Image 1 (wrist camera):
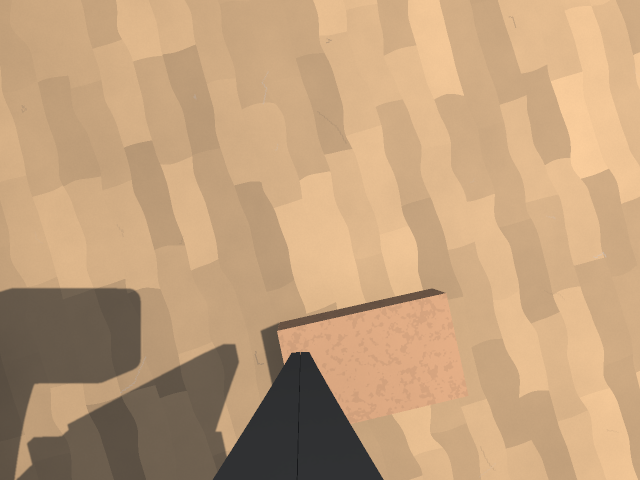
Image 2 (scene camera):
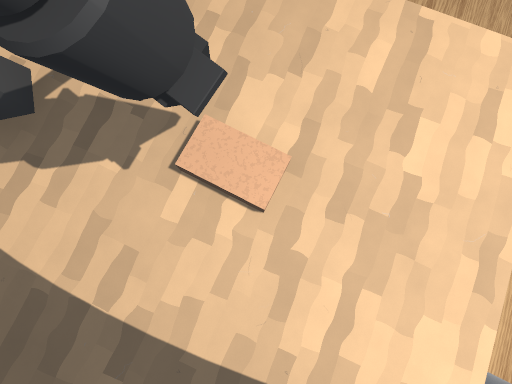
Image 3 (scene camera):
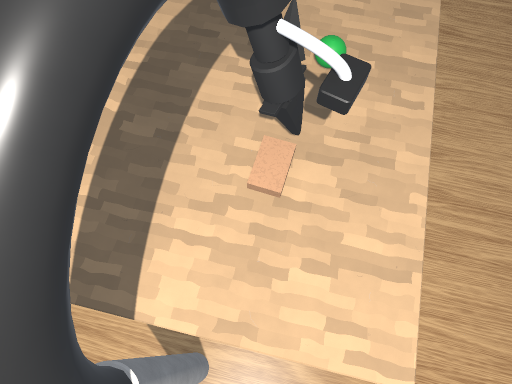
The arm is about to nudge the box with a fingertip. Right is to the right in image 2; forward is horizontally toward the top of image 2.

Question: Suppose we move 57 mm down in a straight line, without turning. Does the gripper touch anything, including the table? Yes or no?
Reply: Yes
